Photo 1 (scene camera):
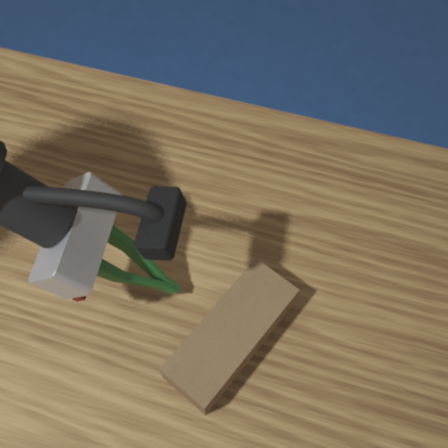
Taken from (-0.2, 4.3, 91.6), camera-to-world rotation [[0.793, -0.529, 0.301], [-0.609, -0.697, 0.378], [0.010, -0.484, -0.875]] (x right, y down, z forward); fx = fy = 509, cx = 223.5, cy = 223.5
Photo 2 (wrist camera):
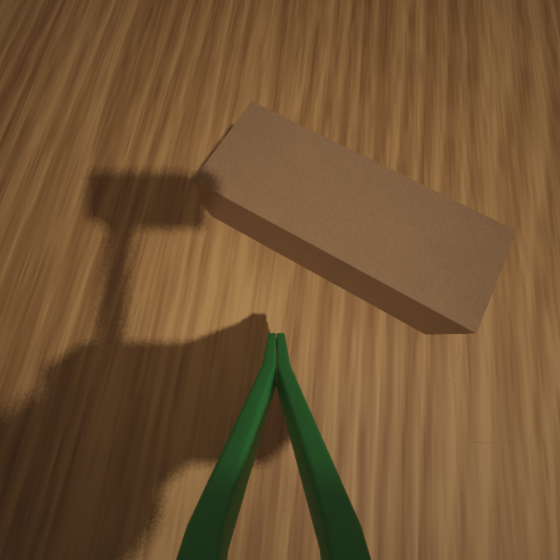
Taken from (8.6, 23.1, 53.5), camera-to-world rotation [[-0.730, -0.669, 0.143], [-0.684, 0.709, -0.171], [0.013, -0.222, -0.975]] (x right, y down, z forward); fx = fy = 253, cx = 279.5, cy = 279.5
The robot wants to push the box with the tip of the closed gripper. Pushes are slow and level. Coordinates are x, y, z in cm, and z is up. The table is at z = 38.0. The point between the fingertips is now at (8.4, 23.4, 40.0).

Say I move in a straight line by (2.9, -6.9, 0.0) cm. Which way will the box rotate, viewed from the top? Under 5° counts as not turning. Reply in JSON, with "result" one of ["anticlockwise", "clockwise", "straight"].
{"result": "clockwise"}

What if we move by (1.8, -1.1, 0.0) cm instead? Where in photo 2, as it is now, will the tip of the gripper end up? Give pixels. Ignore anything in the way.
(265, 305)

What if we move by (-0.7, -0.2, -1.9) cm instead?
(286, 350)

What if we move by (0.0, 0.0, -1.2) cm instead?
(276, 344)
